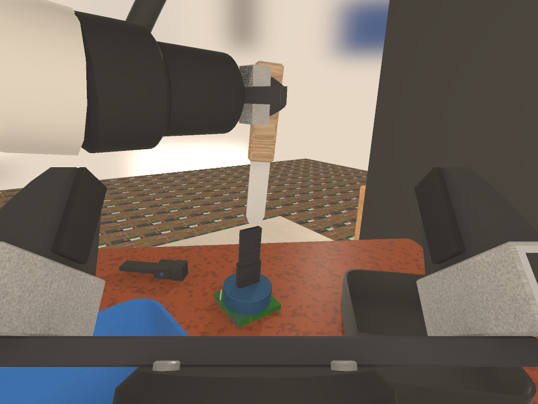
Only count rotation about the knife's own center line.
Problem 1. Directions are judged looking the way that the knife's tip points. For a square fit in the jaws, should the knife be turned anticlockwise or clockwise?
anticlockwise
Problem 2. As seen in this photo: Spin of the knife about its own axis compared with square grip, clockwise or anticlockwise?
clockwise
